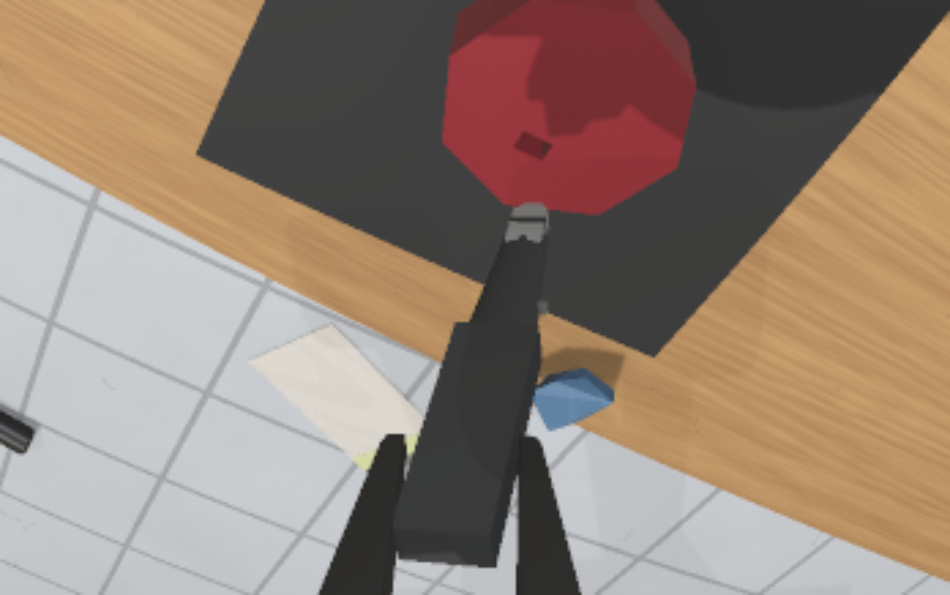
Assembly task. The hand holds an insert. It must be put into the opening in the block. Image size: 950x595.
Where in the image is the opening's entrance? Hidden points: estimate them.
(532, 146)

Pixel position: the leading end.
(534, 207)

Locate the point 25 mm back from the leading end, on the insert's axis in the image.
(506, 311)

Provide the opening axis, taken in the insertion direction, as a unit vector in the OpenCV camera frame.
[0.05, -0.55, 0.83]

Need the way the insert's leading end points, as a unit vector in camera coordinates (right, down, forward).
[0.17, -0.51, 0.84]

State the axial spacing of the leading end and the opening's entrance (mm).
19

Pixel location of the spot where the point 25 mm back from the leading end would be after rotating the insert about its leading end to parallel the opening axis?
(529, 319)

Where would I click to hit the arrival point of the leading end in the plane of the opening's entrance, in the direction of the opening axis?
(537, 138)

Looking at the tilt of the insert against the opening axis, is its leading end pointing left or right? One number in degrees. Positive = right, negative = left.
7.1

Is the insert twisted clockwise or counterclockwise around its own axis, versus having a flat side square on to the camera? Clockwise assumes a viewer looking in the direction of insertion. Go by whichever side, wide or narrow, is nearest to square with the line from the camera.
Counterclockwise

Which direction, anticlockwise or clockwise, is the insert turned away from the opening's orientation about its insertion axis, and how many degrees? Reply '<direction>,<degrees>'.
anticlockwise,34.8

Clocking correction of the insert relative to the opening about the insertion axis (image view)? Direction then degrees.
CW 34.8 deg

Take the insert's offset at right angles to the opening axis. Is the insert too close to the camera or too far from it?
Too close

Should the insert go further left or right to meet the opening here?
left

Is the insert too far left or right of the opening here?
right

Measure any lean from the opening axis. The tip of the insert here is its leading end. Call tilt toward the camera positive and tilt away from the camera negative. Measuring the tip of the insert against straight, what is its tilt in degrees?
-2.3°
